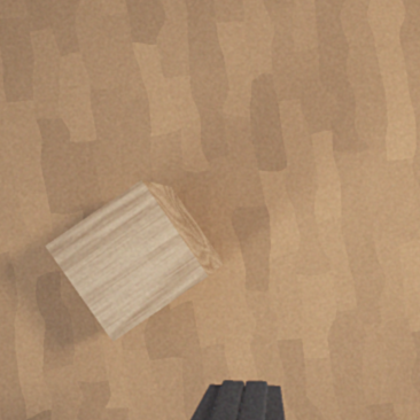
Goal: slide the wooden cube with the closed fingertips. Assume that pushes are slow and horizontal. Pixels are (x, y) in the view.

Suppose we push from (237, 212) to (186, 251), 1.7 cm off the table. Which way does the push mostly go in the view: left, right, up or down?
left

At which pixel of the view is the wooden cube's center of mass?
(145, 255)

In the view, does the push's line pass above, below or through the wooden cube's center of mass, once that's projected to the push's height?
Below it

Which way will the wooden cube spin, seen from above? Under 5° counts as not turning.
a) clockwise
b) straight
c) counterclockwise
a
